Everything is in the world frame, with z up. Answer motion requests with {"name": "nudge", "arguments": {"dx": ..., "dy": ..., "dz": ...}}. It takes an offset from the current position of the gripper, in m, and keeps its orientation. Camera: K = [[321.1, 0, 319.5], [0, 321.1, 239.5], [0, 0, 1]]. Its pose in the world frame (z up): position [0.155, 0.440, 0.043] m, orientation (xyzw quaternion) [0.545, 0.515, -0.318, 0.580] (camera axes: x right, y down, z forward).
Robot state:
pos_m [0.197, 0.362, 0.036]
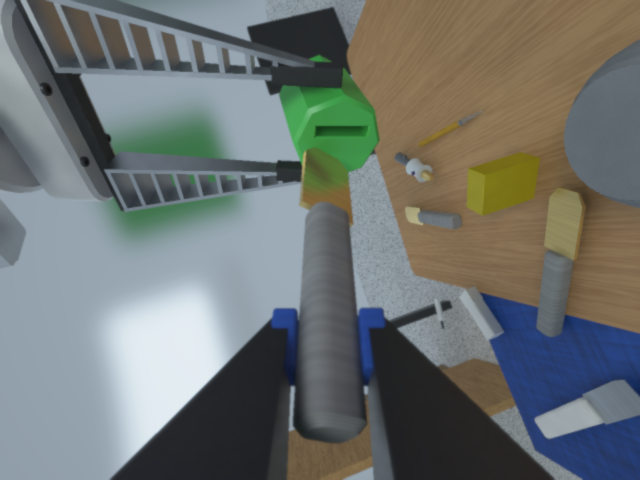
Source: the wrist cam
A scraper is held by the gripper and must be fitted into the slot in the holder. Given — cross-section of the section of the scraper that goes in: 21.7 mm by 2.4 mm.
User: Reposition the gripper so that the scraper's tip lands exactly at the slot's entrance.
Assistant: {"name": "nudge", "arguments": {"dx": -0.007, "dy": 0.004, "dz": -0.009}}
